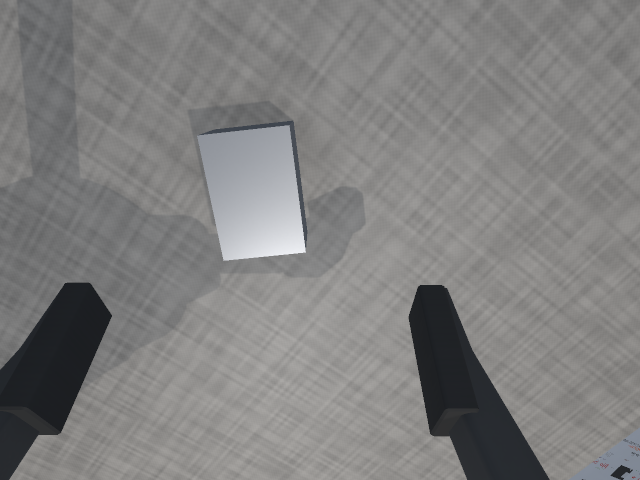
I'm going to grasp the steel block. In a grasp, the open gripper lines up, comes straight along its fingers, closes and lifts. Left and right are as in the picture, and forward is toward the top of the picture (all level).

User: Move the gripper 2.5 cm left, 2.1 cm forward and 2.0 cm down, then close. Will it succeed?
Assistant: No.

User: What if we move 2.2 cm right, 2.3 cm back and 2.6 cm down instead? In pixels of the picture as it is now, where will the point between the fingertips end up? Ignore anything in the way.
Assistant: (331, 318)
